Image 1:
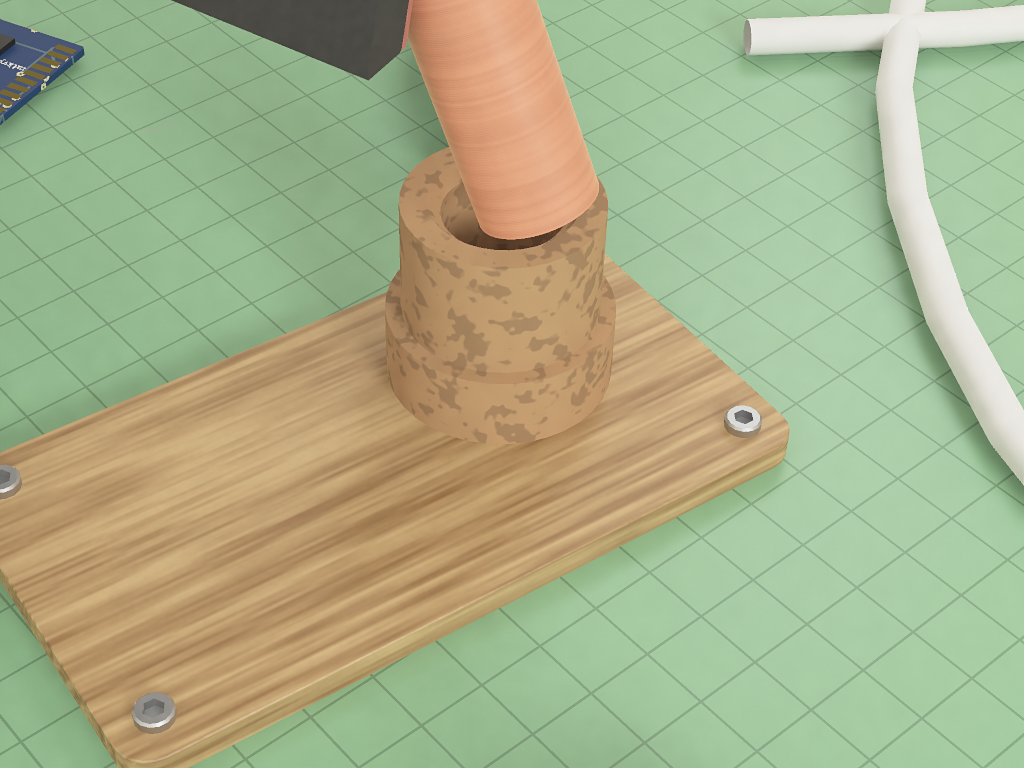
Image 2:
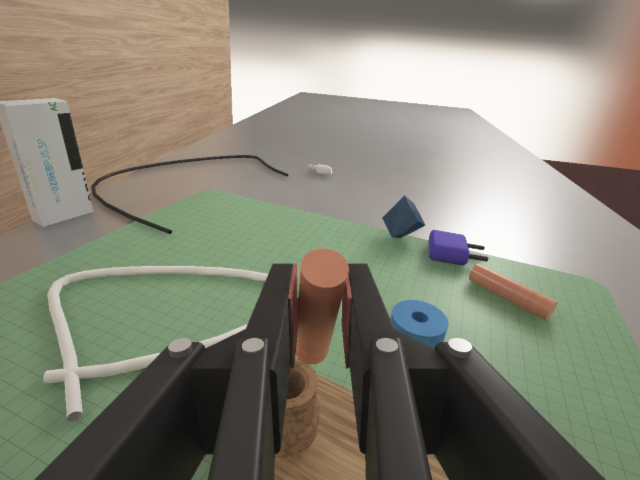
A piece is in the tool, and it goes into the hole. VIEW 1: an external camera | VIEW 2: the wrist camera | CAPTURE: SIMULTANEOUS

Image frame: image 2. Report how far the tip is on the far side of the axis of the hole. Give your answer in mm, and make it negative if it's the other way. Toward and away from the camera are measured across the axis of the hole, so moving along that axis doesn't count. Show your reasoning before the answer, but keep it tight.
Image 2: tip at (311, 347), hole at (286, 380)
Image 1: tip at (538, 203), hole at (503, 200)
Let g be the gap along the axis, d the offset away from image 2's camera, and s the offset to the right in image 2
s ≈ 9.3 mm
In image 2 it looks 12.6 mm out along the axis: 0.65 g + 0.76 d - 0.03 s = 12.6
In image 1 it looks -0.1 mm out along the axis: 0.79 g - 0.27 d - 0.55 s = -0.1
Solving: g = 9.4 mm, d = 8.9 mm
Final answer: 8.9
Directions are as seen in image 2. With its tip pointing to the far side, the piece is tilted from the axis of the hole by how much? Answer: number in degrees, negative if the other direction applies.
21
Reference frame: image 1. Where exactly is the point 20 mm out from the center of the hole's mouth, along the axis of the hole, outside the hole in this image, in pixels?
(507, 61)
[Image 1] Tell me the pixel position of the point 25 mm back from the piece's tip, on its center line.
(467, 5)
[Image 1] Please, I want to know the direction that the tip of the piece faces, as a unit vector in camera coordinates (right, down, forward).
[0.31, 0.78, 0.54]
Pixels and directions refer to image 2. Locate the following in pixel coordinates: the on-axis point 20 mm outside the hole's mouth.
(287, 342)
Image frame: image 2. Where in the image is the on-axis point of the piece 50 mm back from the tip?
(323, 277)
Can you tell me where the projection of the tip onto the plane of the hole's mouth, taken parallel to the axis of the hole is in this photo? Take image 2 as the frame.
(310, 364)
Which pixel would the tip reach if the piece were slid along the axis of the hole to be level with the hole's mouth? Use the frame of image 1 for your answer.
(535, 267)
